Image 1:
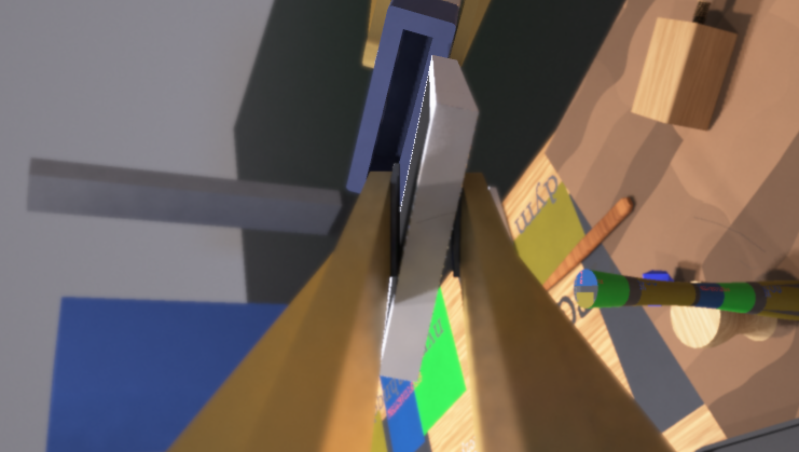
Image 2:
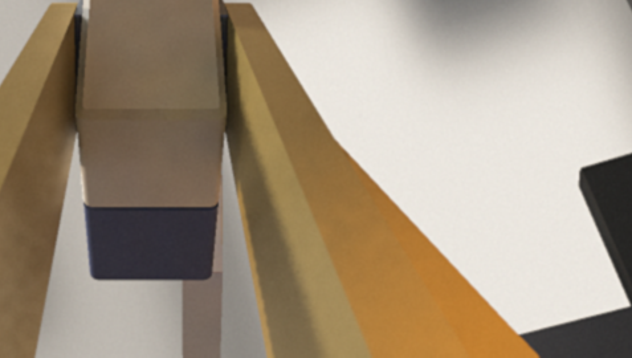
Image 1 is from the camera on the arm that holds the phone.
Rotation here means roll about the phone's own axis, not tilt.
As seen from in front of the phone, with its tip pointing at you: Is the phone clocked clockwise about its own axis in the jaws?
No
